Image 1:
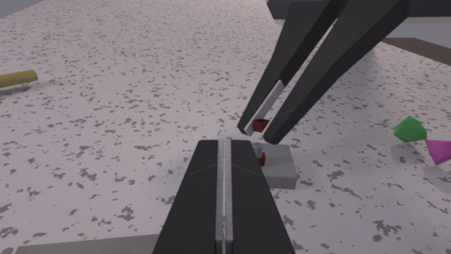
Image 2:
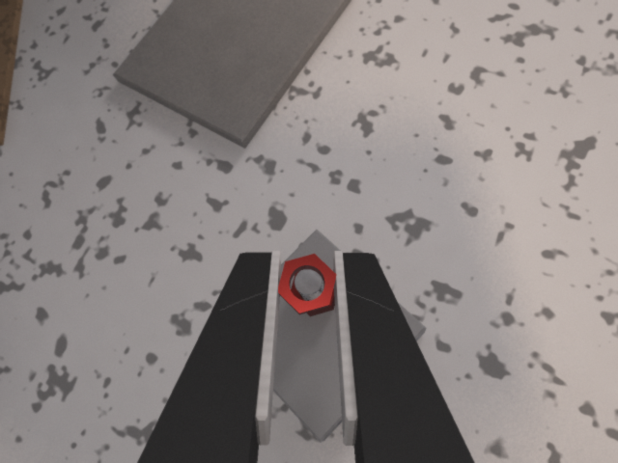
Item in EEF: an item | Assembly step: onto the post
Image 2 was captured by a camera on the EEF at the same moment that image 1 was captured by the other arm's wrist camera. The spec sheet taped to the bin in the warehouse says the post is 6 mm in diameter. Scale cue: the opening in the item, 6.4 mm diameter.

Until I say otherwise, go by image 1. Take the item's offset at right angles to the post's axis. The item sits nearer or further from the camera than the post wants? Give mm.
Further, 2.9 mm.

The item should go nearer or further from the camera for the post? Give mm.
Nearer, 2.9 mm.

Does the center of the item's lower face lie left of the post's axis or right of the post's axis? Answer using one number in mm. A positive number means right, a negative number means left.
+1.1

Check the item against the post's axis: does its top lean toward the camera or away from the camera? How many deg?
away, 11.3°

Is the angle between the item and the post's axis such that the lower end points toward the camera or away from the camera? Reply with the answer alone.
toward

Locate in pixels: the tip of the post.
[257, 144]

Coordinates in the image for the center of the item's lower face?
[261, 130]

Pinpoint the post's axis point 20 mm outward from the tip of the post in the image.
[261, 111]

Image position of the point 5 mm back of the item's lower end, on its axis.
[262, 121]

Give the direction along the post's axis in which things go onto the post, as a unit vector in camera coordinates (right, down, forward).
[-0.05, 0.88, 0.47]

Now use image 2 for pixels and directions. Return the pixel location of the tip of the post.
[308, 280]

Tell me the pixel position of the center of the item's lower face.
[307, 286]

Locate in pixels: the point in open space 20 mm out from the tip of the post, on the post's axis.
[289, 252]

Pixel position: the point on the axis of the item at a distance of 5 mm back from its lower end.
[307, 283]

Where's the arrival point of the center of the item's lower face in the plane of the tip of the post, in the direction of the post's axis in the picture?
[313, 294]

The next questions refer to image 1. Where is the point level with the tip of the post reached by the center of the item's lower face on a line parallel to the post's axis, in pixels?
[260, 142]

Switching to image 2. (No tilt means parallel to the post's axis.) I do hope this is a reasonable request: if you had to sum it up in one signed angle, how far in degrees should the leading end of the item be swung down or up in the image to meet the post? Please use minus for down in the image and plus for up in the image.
-7.1°

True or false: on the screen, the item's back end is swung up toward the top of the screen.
False
